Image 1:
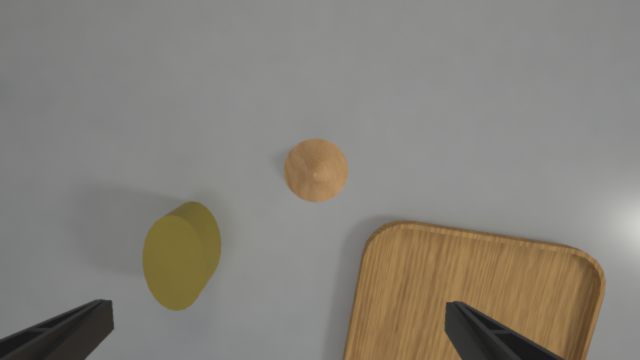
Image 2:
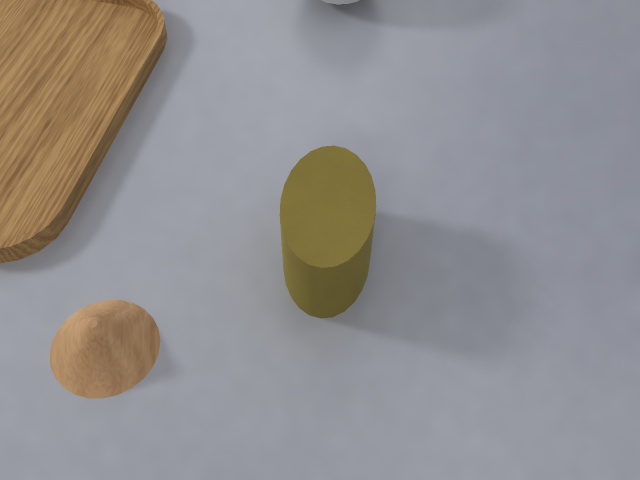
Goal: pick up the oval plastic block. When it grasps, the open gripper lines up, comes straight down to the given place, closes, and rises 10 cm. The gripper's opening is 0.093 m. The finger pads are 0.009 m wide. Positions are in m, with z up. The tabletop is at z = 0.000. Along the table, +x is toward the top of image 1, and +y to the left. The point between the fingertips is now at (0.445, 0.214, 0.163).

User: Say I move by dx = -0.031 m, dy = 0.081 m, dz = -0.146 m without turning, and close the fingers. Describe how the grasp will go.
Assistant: It's held firmly, and lifts cleanly.

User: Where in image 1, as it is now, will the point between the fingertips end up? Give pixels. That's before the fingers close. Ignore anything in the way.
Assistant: (179, 248)

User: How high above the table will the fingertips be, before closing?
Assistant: 0.016 m
